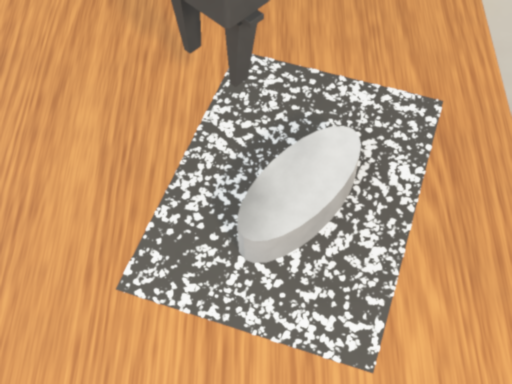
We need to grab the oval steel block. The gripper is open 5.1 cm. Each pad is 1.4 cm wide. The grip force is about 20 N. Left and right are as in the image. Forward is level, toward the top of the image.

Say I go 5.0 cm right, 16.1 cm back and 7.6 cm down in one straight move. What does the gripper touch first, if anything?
The oval steel block
